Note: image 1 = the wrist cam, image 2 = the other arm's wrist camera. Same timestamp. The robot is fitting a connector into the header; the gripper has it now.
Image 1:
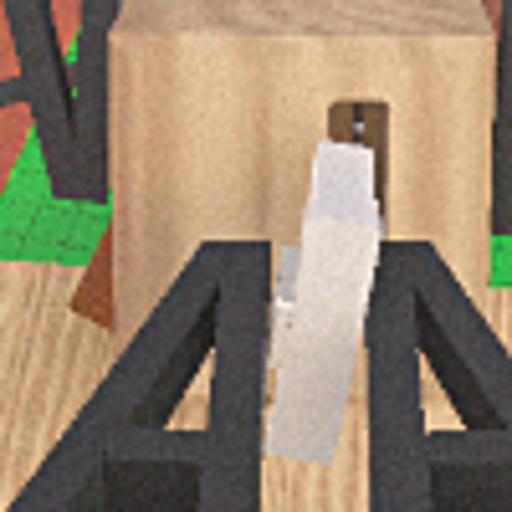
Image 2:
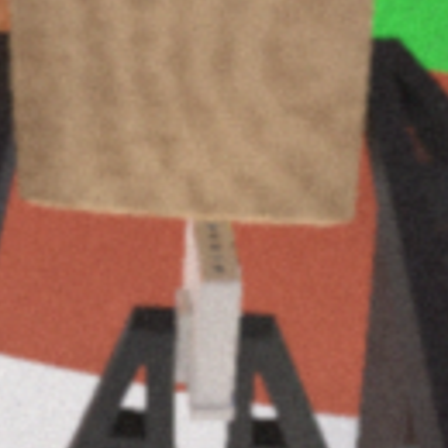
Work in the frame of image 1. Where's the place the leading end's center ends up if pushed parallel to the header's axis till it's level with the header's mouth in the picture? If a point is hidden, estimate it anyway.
(327, 198)
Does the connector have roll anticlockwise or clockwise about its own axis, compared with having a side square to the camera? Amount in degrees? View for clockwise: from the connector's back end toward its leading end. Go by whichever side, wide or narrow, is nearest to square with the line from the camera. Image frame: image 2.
clockwise, 8°
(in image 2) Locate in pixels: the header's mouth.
(241, 160)
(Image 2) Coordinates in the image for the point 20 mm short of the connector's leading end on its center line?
(204, 361)
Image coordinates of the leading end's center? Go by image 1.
(327, 241)
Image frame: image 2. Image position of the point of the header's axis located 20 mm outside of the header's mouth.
(234, 297)
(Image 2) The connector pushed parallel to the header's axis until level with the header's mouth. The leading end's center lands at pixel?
(217, 158)
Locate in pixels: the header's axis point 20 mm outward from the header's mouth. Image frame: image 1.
(363, 281)
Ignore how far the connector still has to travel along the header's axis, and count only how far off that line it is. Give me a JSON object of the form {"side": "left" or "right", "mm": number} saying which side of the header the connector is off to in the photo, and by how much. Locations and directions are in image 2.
{"side": "left", "mm": 3}
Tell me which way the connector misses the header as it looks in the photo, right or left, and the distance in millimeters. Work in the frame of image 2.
Left, 3 millimeters
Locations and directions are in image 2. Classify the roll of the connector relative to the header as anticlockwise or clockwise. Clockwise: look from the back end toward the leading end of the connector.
clockwise
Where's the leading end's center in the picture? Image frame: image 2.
(214, 236)
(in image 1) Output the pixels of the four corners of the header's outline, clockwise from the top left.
(328, 100), (390, 100), (387, 293), (326, 292)
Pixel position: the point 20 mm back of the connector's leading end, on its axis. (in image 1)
(322, 336)
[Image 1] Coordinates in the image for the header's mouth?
(358, 198)
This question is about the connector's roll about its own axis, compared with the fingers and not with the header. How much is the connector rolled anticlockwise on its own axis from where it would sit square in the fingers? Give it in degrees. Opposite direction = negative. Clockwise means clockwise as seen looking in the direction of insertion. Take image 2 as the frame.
-10
